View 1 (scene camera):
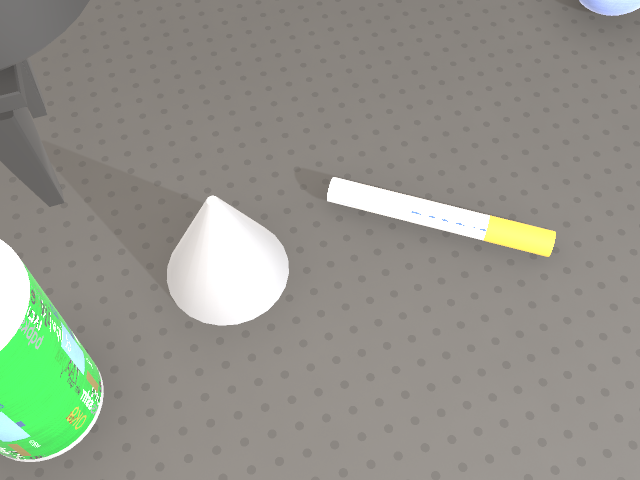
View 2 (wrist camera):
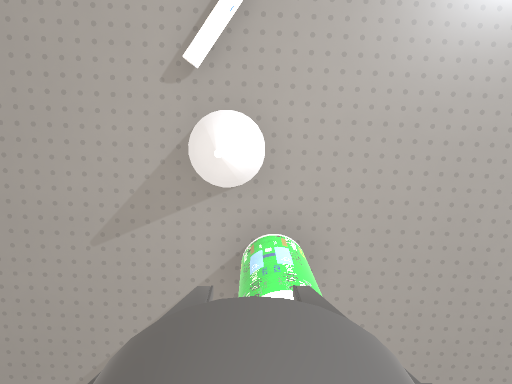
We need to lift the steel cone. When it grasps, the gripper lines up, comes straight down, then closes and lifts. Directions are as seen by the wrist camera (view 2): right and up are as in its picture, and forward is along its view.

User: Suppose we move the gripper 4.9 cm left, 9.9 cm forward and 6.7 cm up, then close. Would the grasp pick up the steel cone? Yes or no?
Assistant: No
